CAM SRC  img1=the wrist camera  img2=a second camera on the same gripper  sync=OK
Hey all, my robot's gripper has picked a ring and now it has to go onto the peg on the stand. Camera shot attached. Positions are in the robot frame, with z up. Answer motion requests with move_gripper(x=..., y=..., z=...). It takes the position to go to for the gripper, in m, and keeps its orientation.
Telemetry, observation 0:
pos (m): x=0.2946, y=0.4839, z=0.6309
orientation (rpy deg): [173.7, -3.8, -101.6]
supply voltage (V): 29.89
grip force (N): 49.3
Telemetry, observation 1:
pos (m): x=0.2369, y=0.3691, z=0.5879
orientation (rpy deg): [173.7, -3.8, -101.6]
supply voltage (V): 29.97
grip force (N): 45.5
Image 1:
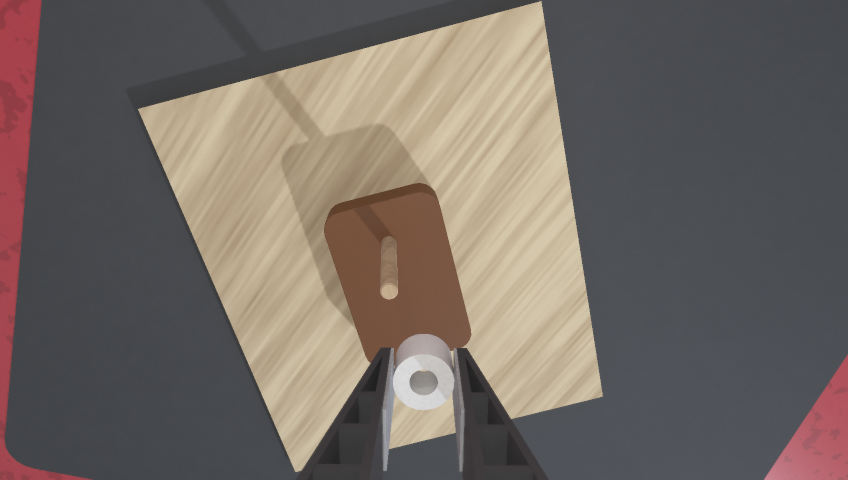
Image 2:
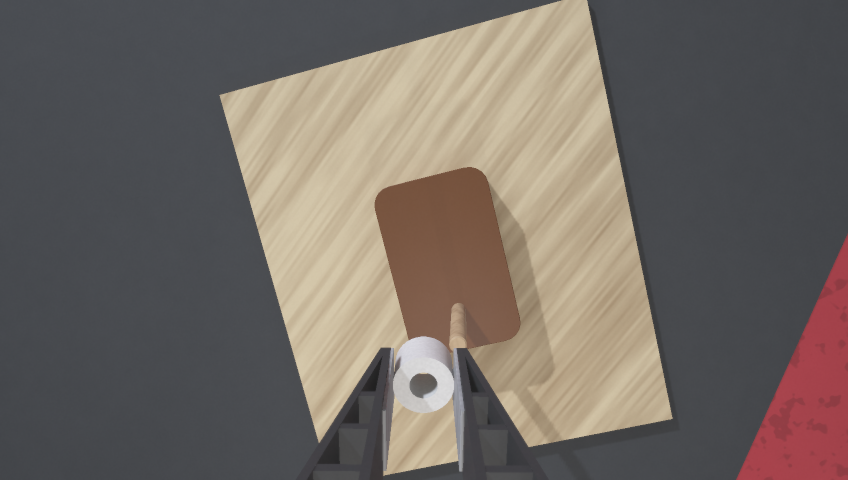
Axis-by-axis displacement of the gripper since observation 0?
x=-0.0577, y=-0.1148, z=-0.0430
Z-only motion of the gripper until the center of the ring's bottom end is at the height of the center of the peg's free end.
move_gripper(x=0.2369, y=0.3691, z=0.5557)
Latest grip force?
45.5 N
